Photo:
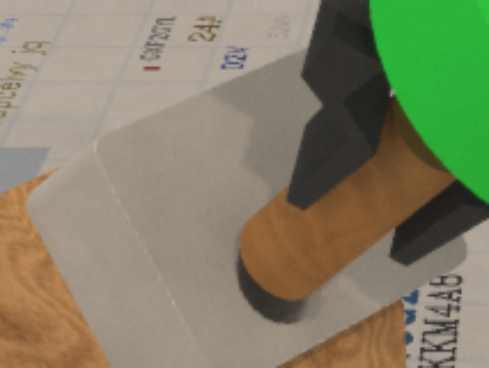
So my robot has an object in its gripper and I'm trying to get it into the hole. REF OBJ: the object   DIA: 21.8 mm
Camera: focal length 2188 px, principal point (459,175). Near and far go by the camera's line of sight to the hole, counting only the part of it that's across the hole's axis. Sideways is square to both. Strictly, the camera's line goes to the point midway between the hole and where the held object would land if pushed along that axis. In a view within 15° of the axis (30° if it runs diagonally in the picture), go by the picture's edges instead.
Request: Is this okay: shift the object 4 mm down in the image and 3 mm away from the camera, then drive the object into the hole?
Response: Not yet. Swing the object's rear end 6° down in the image and 8° towards the camera, pivoting on its tip. Then make that move, and slide it straight in.

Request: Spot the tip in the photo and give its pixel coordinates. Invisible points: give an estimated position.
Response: (281,255)

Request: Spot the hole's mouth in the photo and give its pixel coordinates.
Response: (282,275)

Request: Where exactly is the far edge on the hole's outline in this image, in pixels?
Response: (316,255)

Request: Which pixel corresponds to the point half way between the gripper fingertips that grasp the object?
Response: (356,195)

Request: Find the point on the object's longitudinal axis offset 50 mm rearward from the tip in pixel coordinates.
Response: (409,149)

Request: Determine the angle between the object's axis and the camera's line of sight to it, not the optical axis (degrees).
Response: 44°

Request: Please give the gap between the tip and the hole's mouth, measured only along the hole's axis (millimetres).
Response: 8 mm

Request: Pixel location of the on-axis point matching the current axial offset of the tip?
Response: (300,264)
